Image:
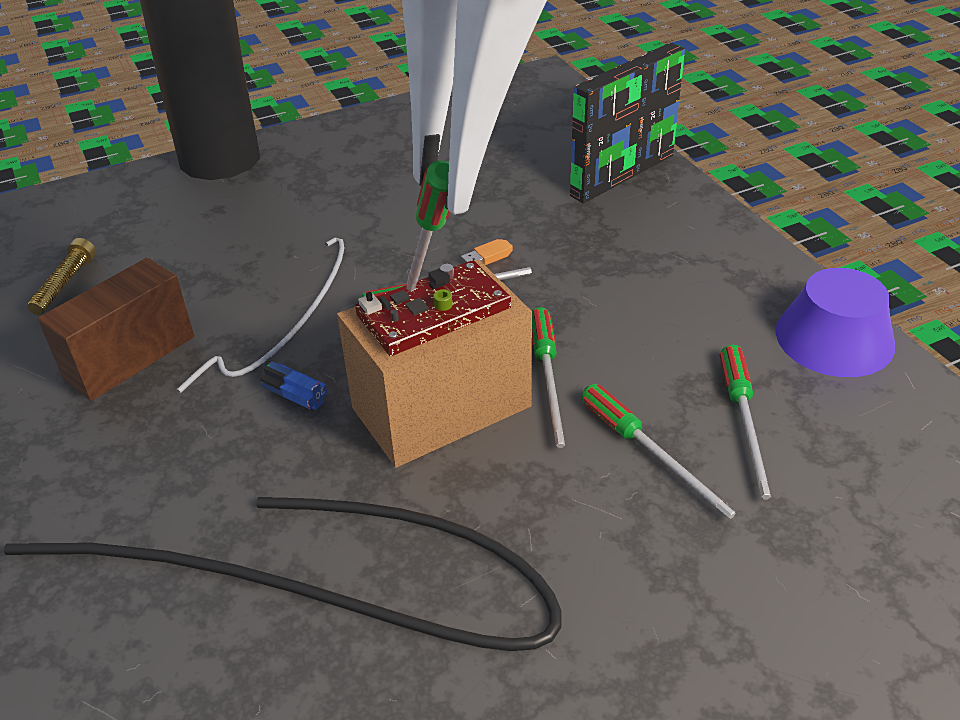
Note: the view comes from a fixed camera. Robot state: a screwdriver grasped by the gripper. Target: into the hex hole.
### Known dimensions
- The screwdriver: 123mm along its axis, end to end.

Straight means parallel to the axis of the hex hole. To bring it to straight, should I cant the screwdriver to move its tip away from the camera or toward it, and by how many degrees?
Tip toward the camera, 29°
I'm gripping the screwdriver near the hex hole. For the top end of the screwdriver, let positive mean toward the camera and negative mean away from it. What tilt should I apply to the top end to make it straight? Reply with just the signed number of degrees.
-29
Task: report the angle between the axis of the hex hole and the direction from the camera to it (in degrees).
52°
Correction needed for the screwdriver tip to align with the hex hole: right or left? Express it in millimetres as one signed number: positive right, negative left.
17.0
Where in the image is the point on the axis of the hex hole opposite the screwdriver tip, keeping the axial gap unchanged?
(440, 270)
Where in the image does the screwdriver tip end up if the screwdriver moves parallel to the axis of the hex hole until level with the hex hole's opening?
(412, 311)
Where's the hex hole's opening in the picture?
(442, 294)
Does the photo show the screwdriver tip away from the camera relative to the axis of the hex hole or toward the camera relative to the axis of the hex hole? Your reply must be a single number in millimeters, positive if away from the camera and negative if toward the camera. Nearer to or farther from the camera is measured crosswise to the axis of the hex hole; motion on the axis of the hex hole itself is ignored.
-12.9
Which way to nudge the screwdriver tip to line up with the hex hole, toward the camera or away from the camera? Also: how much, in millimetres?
Away, 12.9 mm
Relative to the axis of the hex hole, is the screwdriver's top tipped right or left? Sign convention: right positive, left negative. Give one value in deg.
9
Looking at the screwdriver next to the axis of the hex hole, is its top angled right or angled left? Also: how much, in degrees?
Right, 9°
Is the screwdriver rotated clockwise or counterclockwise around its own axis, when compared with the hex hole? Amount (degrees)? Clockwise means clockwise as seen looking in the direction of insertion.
Can't tell exactly from this view: somewhere between 28° clockwise and 13° counterclockwise. A closer look or another angle would help.
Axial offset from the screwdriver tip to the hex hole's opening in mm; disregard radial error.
17.1 mm
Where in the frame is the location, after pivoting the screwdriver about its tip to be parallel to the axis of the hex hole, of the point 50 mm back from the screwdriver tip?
(402, 208)
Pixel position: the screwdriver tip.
(410, 287)
